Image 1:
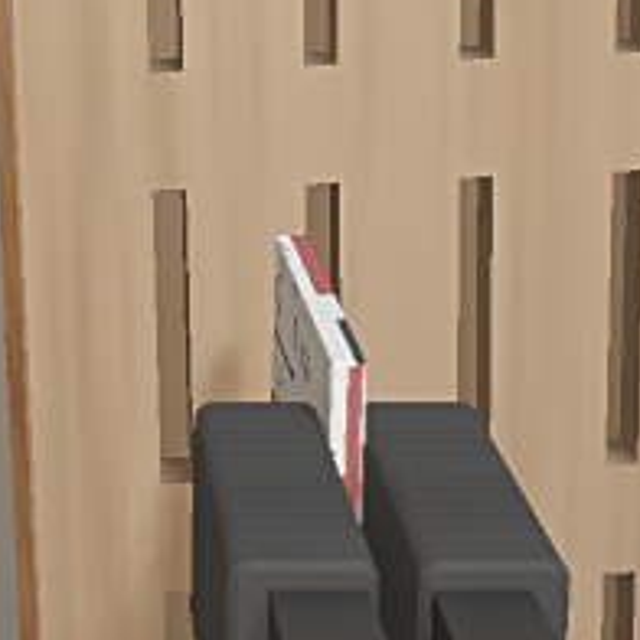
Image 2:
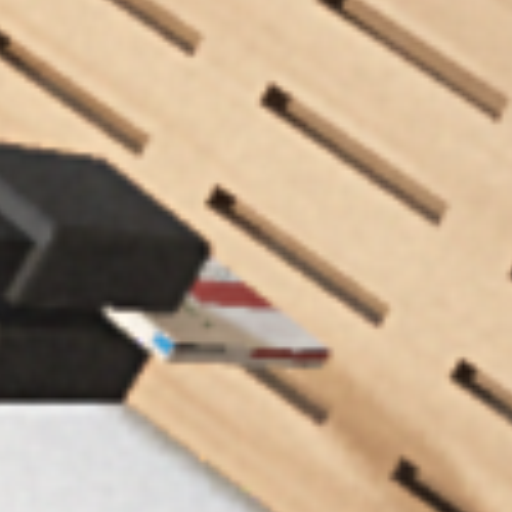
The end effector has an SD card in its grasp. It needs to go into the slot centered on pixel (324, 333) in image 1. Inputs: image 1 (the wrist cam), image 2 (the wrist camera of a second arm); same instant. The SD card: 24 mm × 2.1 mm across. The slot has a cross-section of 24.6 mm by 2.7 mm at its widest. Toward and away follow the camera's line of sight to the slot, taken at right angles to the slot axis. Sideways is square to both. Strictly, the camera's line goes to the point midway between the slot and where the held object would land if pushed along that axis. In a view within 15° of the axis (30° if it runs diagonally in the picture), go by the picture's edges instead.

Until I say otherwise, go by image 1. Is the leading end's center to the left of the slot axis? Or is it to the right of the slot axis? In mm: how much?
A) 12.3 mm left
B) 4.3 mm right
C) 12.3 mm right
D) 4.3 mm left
D

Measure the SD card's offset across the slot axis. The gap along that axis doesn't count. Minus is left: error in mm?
-4.3 mm

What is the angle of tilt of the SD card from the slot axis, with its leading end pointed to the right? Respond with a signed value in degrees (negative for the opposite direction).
0

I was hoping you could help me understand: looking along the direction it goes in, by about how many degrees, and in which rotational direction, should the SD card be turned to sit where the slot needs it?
2° counterclockwise

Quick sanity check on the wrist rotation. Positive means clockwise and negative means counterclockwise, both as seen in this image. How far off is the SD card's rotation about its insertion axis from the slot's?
2°
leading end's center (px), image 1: (285, 386)
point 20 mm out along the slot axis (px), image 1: (358, 413)
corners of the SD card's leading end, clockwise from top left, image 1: (275, 234), (304, 234), (294, 534), (267, 534)
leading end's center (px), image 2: (242, 292)
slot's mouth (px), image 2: (296, 255)
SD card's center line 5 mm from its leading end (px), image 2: (219, 290)
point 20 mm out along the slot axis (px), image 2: (202, 245)
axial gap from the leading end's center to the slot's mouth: 9.5 mm
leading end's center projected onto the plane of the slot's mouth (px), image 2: (285, 295)
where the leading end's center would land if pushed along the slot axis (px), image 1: (272, 349)

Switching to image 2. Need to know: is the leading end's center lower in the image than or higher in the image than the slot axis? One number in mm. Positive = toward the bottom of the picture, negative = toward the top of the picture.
4.3

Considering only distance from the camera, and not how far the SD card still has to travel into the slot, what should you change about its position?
Move it closer to the camera
